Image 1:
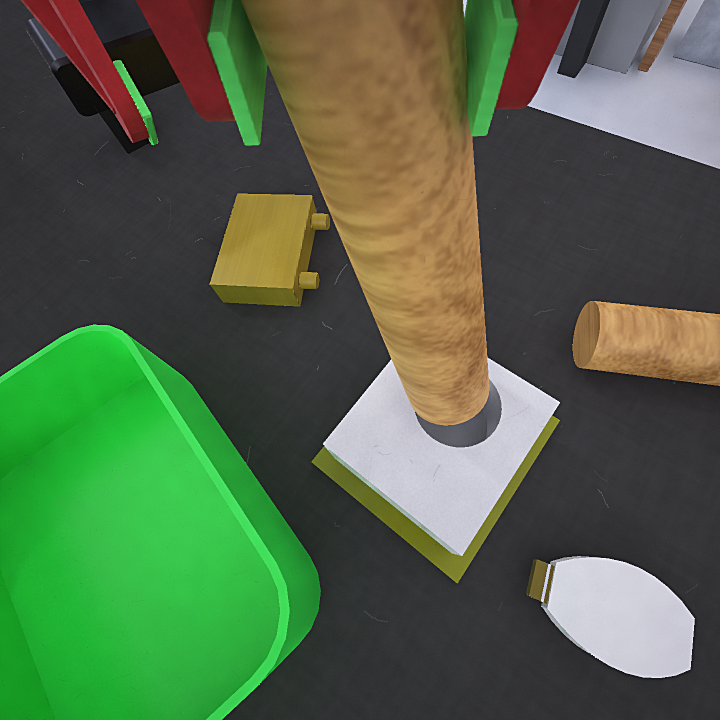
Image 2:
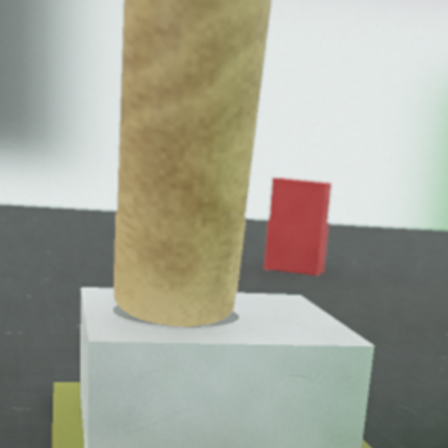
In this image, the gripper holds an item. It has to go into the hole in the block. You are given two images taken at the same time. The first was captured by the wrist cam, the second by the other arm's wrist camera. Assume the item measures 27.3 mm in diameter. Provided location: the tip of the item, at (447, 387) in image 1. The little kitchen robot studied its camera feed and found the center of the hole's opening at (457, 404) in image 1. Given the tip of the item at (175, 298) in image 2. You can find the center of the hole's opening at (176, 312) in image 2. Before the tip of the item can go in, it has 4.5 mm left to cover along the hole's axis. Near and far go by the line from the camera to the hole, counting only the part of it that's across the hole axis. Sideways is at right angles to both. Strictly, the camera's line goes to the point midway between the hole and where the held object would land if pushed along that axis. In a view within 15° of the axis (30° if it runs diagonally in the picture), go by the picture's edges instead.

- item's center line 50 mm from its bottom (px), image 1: (423, 289)
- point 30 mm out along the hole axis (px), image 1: (470, 371)
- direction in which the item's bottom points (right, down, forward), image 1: [0.28, 0.53, 0.80]
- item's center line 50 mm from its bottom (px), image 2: (193, 65)
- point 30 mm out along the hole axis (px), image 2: (183, 182)
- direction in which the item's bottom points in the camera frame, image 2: [-0.15, 0.85, 0.51]
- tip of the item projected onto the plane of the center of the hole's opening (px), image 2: (174, 317)
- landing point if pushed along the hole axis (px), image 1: (446, 392)
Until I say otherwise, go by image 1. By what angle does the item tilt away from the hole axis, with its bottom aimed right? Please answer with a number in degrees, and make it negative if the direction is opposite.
14
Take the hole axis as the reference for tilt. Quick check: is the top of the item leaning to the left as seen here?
Yes.
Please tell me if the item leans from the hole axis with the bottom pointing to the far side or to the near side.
near side
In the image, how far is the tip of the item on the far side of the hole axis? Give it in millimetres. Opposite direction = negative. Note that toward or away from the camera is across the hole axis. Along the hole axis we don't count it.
2.8
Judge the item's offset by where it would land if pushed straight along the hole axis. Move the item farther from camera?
No
